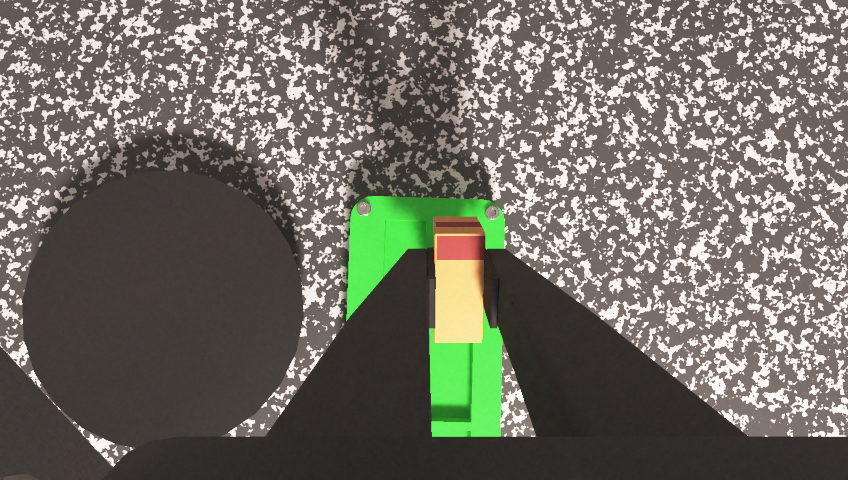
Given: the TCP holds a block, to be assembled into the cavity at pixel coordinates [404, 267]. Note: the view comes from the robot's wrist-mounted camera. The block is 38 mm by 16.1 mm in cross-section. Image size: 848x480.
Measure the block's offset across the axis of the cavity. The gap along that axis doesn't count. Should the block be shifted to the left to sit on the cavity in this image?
Yes
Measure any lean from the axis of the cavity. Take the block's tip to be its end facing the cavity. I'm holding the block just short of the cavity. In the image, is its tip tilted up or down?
Up
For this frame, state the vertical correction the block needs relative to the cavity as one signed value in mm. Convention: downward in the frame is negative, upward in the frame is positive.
-0.8 mm
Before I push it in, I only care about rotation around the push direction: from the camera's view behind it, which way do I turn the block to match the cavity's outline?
Clockwise
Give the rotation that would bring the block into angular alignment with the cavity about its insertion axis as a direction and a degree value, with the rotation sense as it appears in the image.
clockwise 2 deg
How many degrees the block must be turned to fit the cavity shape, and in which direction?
2° clockwise
